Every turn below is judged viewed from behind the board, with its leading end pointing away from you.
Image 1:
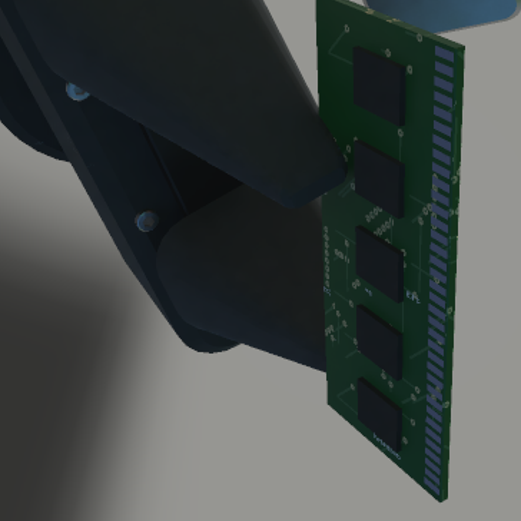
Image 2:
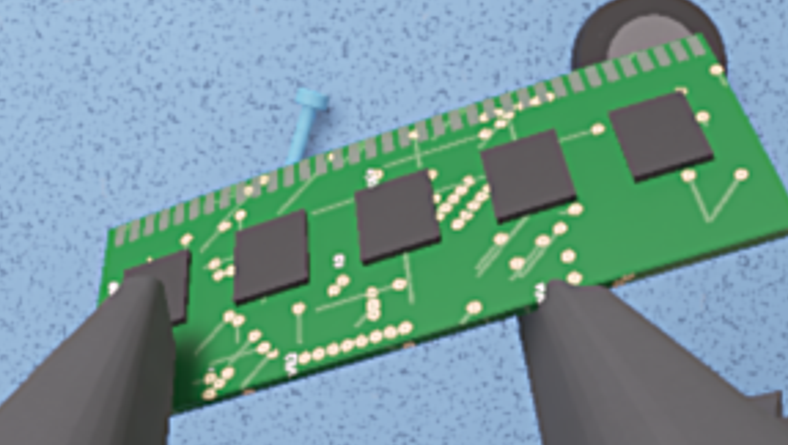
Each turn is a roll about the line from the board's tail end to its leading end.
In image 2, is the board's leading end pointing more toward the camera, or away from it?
away
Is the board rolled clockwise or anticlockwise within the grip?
anticlockwise
